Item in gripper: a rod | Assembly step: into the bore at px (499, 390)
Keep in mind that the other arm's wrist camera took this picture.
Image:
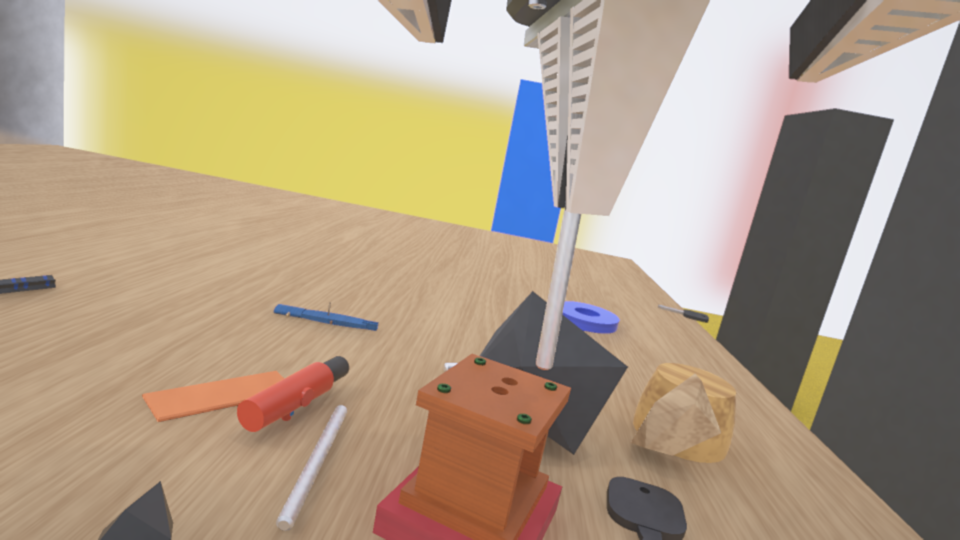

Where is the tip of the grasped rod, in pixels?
(543, 367)
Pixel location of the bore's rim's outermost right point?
(508, 392)
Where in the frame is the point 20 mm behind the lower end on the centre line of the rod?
(555, 303)
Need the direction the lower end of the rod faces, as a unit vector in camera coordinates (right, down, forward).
[-0.15, 0.97, 0.19]
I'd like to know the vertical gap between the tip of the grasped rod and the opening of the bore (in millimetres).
10.0 mm
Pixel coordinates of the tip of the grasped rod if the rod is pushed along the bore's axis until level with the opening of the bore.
(536, 397)
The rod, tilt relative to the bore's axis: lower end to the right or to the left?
right
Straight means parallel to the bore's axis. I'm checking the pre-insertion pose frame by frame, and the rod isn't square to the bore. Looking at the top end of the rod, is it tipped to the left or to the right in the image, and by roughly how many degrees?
To the left, about 2°
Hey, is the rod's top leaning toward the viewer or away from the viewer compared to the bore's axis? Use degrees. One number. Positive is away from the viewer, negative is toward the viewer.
2
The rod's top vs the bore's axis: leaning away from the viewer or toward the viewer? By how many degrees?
away, 2°
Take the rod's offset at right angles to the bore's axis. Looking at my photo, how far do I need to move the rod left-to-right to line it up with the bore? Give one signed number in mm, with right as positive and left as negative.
-11.2 mm
